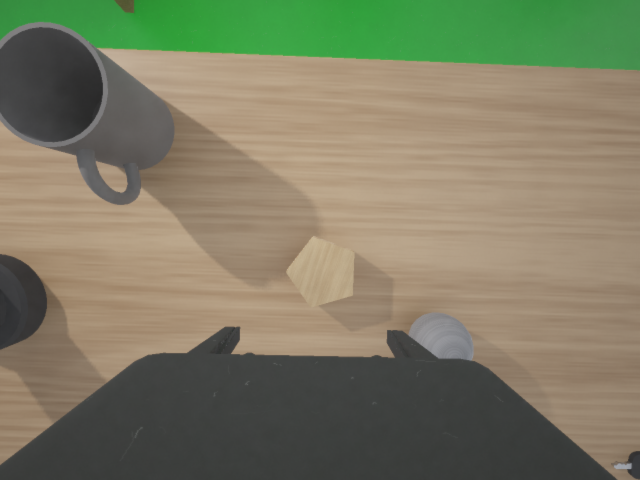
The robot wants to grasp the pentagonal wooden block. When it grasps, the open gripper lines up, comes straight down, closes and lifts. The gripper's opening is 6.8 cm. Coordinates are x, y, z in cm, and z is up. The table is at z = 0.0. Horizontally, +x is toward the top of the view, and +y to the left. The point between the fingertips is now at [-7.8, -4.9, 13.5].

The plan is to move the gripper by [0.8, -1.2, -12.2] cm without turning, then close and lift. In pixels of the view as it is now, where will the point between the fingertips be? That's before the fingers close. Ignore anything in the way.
[327, 269]

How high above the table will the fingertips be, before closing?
1.4 cm

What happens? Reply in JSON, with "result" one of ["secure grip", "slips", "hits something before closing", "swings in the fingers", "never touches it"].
{"result": "hits something before closing"}

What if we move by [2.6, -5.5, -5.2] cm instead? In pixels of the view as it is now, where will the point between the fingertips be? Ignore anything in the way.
[398, 261]

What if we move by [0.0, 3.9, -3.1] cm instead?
[246, 312]
